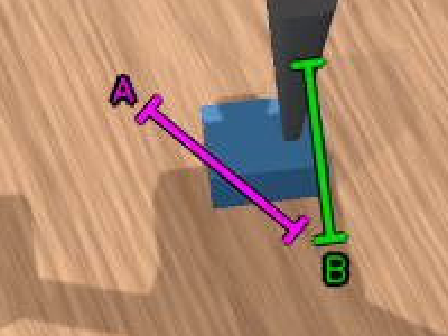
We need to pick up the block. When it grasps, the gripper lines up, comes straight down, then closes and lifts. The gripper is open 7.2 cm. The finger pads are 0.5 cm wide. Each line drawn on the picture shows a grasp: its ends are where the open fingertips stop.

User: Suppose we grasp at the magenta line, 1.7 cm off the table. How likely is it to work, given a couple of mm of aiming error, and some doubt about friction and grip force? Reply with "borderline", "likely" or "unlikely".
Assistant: unlikely
